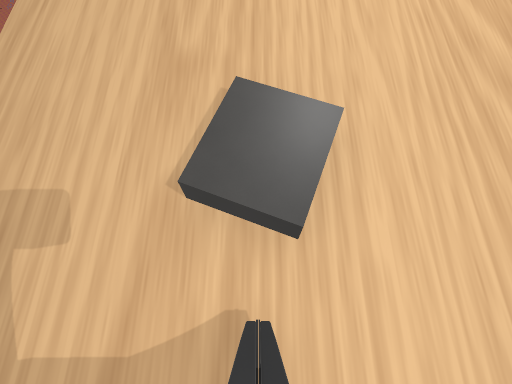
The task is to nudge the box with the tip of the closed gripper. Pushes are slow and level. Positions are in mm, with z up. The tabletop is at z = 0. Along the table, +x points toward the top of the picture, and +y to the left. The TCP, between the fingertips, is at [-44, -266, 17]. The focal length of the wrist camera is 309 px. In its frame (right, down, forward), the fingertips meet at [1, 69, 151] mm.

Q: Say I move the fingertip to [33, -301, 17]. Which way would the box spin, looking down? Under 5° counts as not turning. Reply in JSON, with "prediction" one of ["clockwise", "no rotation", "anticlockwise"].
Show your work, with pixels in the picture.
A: The push goes from [258, 333] to [316, 190].
In the picture, it goes mostly up.
The center of mass is at [265, 152].
The push's line passes right of the center of mass.
Pushing up, right of the center of mass, turns it counterclockwise.
Answer: {"prediction": "anticlockwise"}
